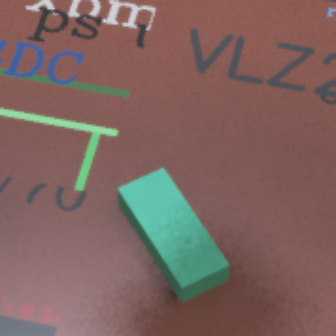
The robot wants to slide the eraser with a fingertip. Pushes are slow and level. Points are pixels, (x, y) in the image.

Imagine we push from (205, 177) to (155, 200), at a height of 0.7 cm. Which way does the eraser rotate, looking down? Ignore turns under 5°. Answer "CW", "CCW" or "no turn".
CCW

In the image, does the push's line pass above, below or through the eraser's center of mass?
Above it
